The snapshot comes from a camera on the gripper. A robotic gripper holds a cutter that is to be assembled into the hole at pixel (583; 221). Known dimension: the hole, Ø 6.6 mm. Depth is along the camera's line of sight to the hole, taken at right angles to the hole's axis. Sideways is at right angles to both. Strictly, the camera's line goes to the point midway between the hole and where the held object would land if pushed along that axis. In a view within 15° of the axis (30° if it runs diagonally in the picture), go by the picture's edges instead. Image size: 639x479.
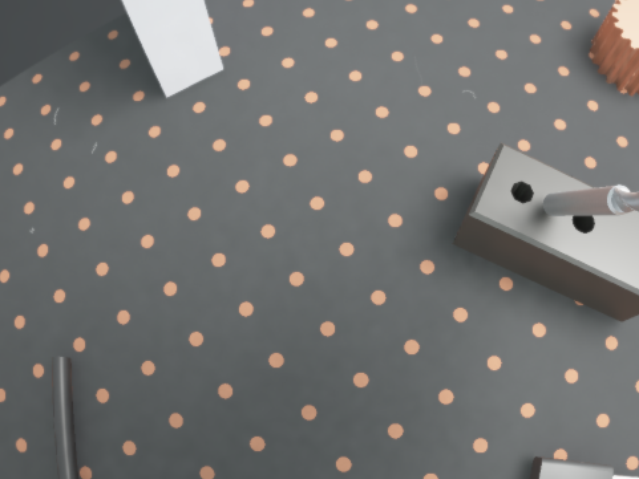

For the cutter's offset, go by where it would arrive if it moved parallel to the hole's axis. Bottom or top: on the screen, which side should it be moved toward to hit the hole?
bottom

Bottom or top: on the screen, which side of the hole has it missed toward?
top

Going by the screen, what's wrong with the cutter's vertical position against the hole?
It's high

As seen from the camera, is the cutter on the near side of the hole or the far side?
near

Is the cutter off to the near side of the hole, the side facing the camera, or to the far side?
near

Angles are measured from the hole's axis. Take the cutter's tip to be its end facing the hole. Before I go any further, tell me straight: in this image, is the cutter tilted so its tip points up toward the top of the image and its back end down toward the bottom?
Yes
